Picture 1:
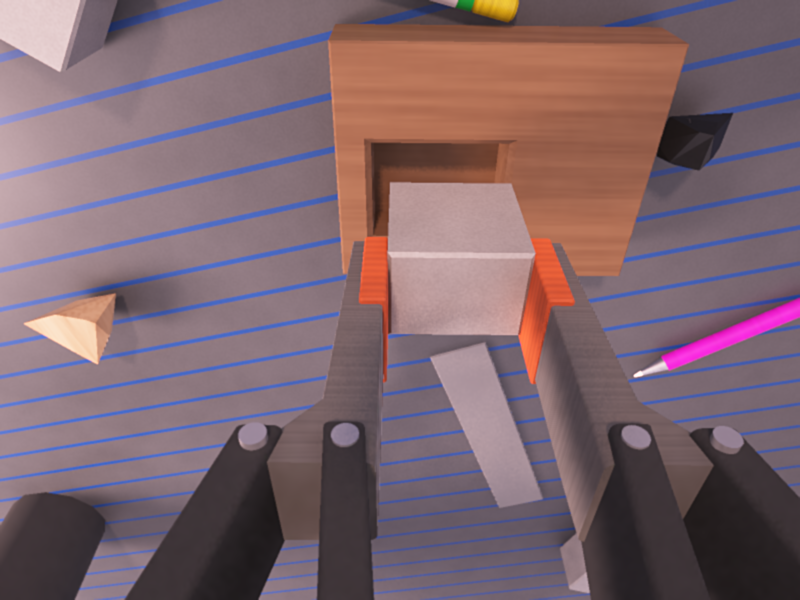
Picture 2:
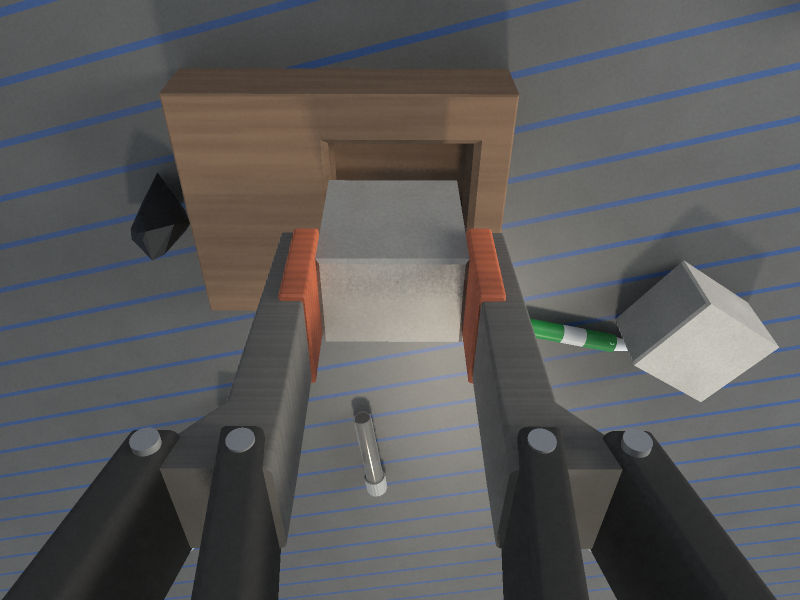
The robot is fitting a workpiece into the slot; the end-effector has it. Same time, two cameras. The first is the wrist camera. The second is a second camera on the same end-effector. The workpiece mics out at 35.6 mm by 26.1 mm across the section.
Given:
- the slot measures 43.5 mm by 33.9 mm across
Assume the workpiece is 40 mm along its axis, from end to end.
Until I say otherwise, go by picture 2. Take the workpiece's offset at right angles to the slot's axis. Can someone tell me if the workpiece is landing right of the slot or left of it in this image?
It's landing left of it.
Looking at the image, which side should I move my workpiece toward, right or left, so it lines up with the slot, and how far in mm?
Right, 2.4 mm
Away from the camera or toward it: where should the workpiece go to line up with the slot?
Away from it
